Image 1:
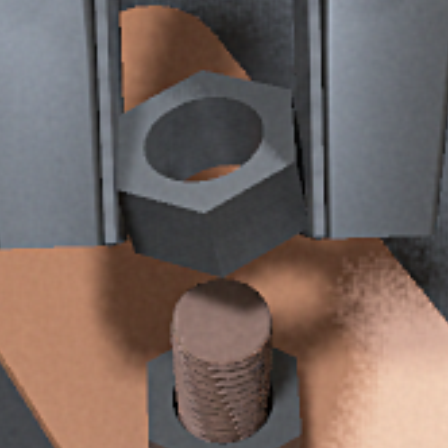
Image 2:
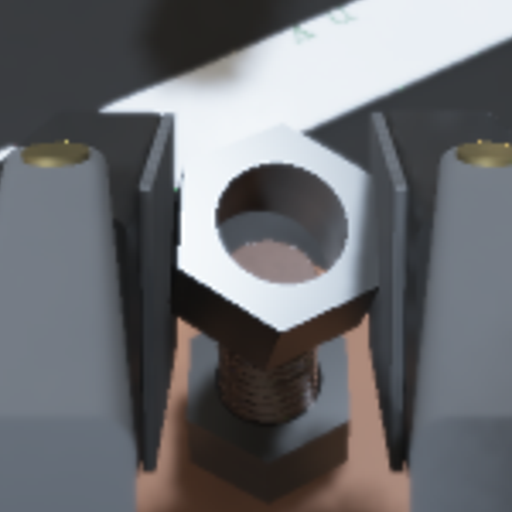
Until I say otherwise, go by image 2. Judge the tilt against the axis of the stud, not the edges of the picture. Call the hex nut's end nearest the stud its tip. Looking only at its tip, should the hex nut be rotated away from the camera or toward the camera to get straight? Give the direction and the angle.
Toward the camera, 10°

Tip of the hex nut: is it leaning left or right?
Left.

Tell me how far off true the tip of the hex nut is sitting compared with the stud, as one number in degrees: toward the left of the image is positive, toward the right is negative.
10°

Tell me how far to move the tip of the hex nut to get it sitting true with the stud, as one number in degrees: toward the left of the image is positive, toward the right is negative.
-10°

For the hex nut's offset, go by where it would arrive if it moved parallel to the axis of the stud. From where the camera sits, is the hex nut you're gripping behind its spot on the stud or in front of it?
In front

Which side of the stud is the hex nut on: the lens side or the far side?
the lens side

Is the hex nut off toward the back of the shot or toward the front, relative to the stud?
Toward the front
